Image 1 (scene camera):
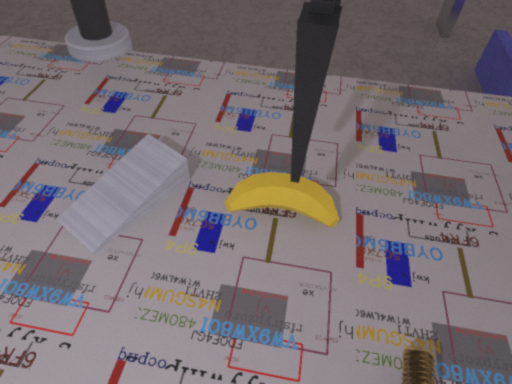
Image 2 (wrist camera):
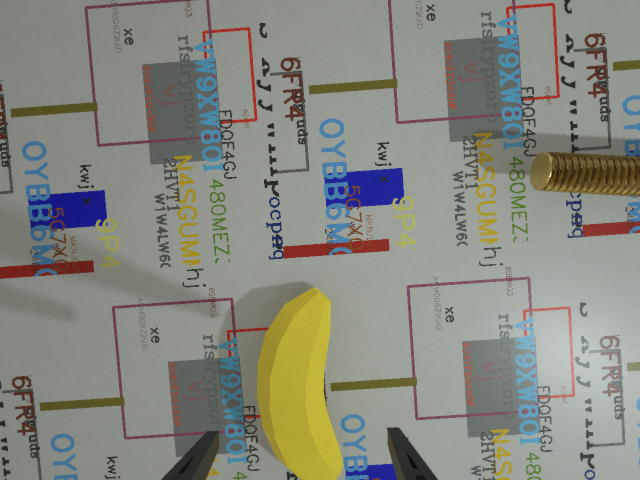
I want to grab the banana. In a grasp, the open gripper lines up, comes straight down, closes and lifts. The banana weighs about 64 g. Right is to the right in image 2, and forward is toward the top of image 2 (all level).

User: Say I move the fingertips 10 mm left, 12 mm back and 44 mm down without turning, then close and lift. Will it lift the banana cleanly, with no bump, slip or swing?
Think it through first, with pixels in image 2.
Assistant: Open fingertips: (222, 415) and (352, 412)
Their height above the table: 36 mm
Way in: clear.
Between the pads: nothing. They close 5 mm short of it.
Answer: No.

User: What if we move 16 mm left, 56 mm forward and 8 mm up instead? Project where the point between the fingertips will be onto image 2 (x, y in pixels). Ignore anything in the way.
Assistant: (254, 293)

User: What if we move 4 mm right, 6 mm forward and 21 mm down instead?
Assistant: (314, 398)

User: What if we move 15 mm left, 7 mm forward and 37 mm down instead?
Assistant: (274, 380)

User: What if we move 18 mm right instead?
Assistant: (351, 438)

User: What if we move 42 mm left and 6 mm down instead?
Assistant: (196, 429)
